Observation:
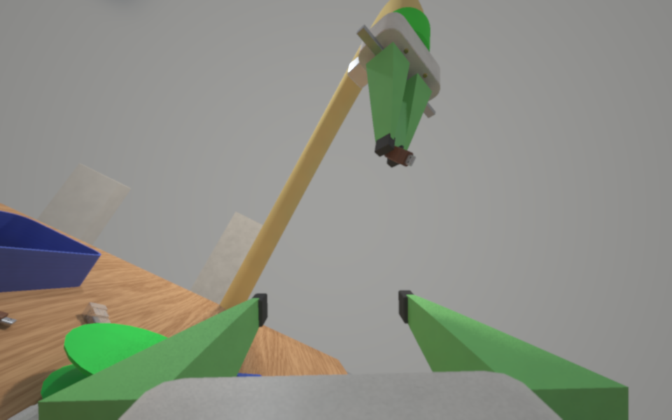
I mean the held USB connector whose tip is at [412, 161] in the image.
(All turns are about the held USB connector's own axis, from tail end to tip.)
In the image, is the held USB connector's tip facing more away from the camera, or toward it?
toward

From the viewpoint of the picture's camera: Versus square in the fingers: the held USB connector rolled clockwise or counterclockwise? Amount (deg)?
counterclockwise, 16°
